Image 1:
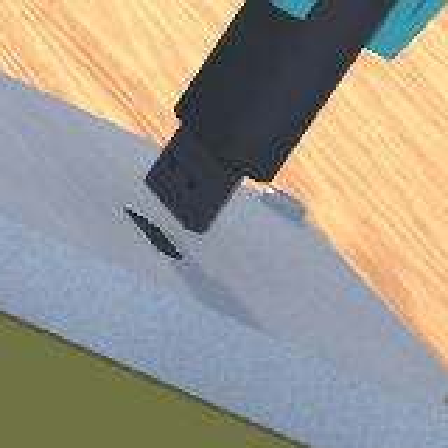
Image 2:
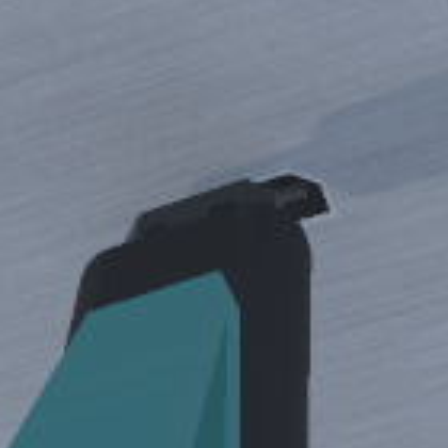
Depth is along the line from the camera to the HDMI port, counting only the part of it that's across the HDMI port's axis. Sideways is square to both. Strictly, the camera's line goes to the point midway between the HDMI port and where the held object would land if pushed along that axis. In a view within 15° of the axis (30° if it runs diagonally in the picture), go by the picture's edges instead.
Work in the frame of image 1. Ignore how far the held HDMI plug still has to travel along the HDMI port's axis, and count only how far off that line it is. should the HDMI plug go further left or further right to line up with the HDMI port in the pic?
further left
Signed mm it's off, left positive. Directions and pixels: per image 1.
-0.6 mm
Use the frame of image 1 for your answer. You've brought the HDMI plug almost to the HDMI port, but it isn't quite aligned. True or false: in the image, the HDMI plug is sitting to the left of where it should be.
False
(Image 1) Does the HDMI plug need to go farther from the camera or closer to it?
Closer to the camera, by 3.8 mm.
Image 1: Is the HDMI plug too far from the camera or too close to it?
Too far from the camera, by 3.8 mm.
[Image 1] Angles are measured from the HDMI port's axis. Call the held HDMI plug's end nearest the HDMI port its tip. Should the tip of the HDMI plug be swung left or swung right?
It should be swung right.
